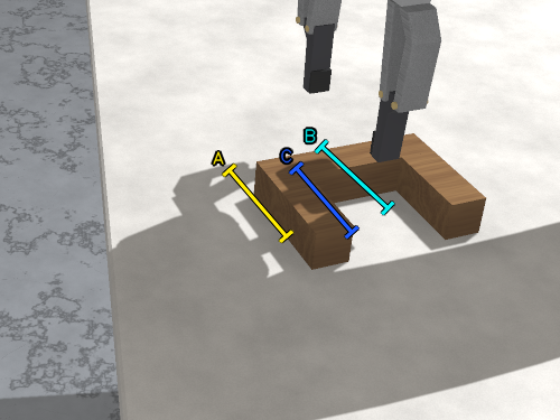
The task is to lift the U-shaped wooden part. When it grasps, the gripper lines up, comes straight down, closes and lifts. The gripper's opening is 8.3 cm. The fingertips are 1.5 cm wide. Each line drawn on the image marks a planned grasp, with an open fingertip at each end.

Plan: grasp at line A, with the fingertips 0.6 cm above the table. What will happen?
A finger hits the U-shaped wooden part on the way in.
